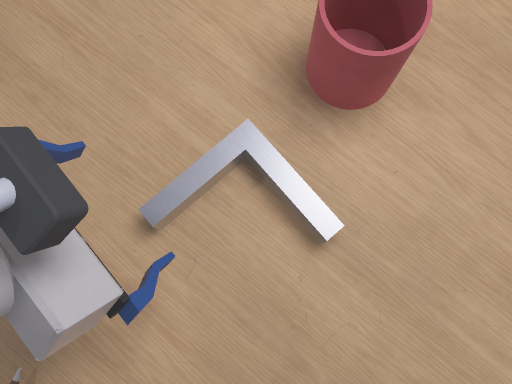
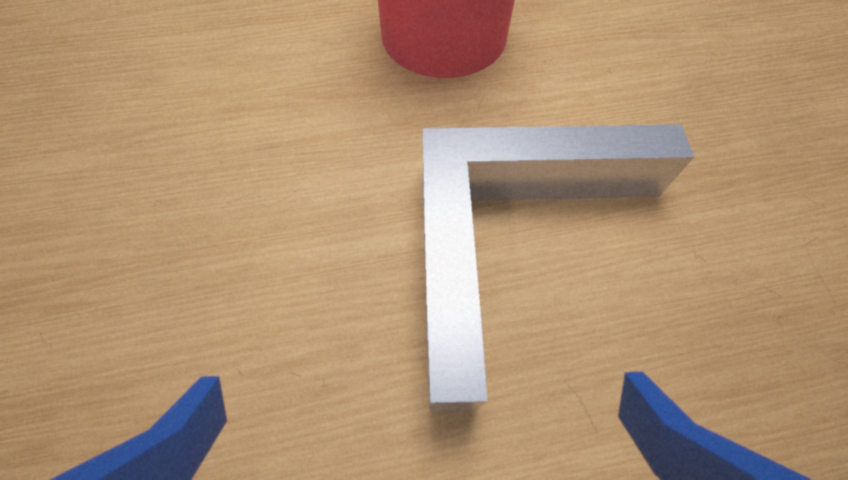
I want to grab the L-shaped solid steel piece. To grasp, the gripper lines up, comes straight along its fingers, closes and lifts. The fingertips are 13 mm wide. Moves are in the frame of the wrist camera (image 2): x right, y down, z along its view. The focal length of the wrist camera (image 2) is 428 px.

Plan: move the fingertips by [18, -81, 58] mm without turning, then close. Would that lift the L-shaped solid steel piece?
No.

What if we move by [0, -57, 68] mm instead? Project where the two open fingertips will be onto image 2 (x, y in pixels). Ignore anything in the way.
[303, 194] and [543, 192]

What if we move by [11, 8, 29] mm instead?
[301, 389] and [612, 385]
